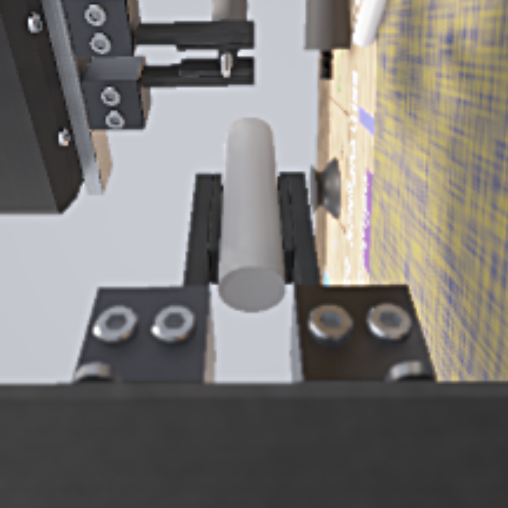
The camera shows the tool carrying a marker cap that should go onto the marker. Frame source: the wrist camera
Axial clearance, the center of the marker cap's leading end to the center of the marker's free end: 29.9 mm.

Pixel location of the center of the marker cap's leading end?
[249, 137]

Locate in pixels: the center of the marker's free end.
[226, 73]

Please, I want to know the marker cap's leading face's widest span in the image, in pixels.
48 px

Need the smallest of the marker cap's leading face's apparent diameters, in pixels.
41 px

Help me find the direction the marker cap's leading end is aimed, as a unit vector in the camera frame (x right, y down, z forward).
[0.01, -0.61, 0.79]

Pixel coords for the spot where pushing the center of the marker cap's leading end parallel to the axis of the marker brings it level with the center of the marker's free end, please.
[248, 79]

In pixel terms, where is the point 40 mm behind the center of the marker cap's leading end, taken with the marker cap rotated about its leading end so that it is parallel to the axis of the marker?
[251, 257]

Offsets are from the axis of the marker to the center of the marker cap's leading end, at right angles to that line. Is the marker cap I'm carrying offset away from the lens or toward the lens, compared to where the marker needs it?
It's offset away from the lens.

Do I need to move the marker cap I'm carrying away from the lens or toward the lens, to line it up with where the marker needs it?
I need to move it toward the lens.

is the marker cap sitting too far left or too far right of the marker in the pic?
too far right

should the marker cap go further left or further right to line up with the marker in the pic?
further left
